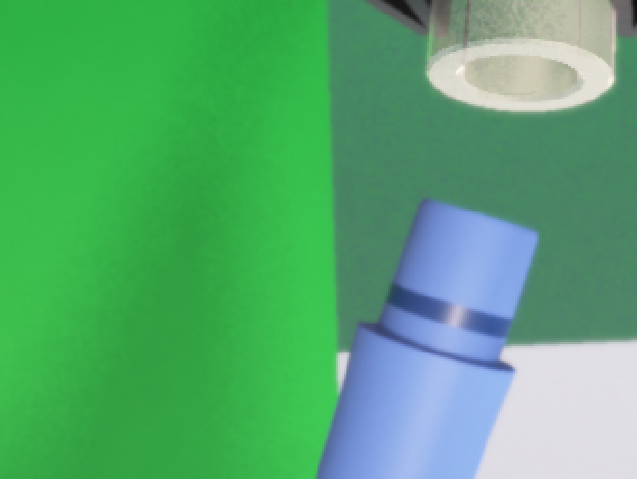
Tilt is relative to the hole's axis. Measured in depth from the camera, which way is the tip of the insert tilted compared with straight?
Toward the camera
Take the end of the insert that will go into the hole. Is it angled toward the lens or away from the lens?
Toward the lens
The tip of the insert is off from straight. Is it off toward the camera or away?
toward
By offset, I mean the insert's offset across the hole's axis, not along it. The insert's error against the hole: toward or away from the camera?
Toward
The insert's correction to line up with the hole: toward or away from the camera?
Away
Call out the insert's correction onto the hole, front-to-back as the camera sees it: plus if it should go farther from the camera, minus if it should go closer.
+2 mm
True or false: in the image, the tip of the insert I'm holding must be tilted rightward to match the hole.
False
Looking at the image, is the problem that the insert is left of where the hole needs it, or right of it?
It's left of it.
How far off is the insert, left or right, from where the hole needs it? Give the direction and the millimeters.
3 mm left
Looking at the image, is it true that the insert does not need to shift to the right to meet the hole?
No
